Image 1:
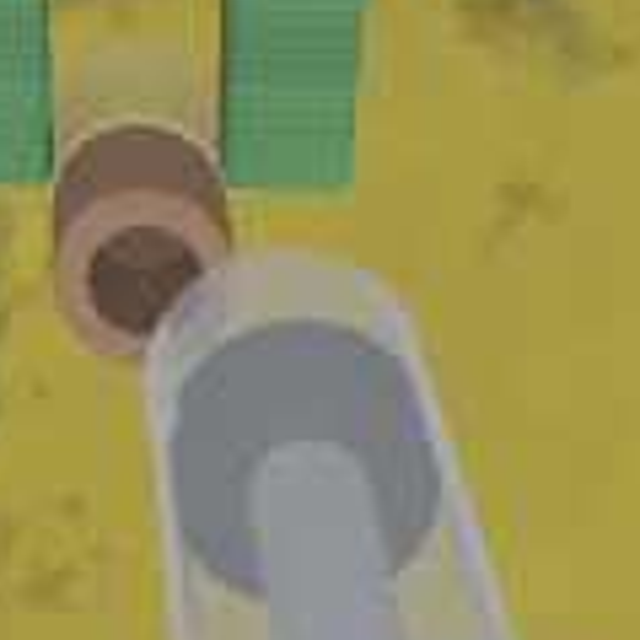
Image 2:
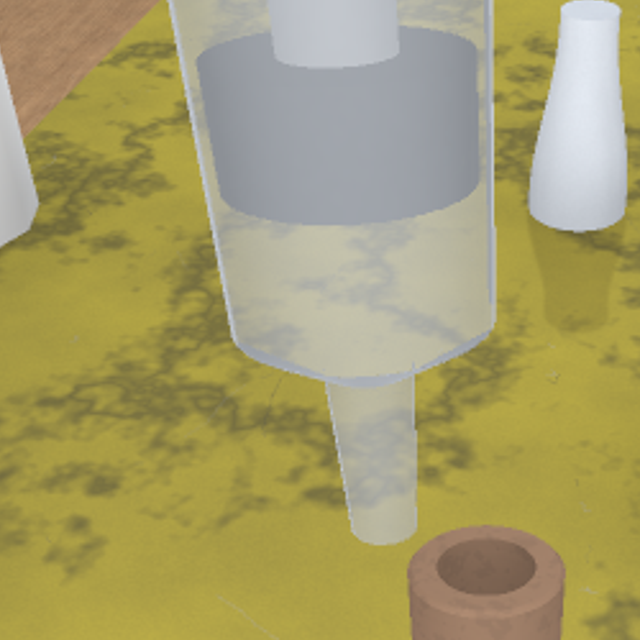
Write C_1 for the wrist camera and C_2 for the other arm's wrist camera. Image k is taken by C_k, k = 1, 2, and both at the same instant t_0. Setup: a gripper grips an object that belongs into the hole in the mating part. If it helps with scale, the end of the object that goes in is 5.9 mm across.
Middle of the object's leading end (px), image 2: (384,527)
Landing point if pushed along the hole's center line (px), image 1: (257,246)
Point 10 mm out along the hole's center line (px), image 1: (150,346)
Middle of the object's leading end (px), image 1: (262,277)
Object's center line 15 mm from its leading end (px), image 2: (363,311)
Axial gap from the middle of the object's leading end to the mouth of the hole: 5.0 mm
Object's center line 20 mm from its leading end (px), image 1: (293,423)

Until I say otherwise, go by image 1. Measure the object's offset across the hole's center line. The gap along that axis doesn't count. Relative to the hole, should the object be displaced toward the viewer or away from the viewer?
Away from the viewer
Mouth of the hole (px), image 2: (486,566)
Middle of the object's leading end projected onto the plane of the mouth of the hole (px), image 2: (389,585)
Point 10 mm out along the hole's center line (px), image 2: (486,445)
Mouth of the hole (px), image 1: (145,281)

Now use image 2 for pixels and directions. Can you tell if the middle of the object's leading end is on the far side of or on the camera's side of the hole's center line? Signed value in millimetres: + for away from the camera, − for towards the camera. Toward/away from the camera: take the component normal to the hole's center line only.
-2.1

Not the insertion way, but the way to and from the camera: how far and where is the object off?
2.1 mm too close to the camera
